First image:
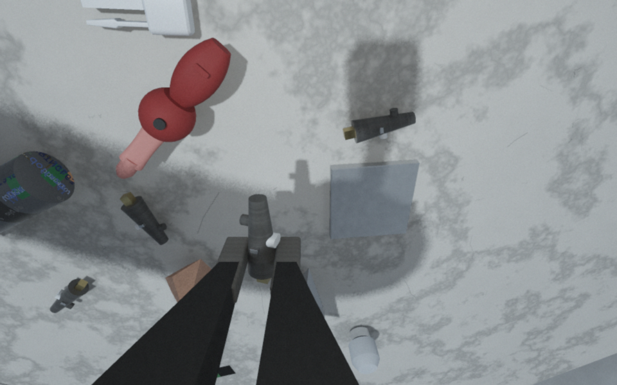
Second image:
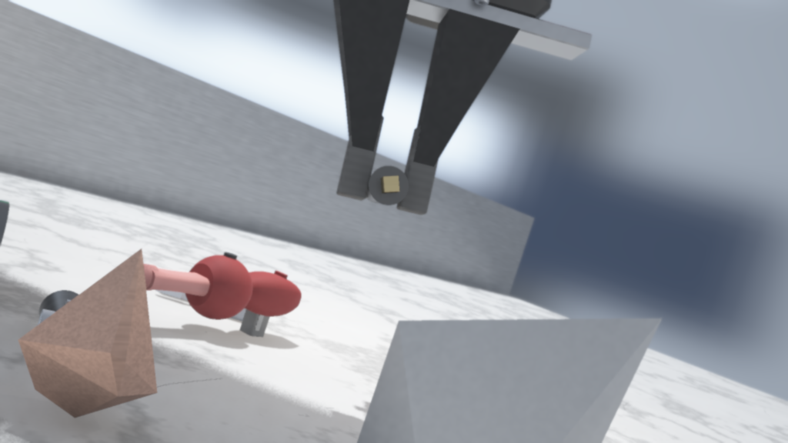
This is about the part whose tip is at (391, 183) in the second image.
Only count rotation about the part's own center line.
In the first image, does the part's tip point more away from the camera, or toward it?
away

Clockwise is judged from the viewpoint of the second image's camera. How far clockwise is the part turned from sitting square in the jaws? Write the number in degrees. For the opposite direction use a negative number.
-17

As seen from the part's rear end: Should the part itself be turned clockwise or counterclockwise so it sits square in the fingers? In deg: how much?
17 degrees counterclockwise
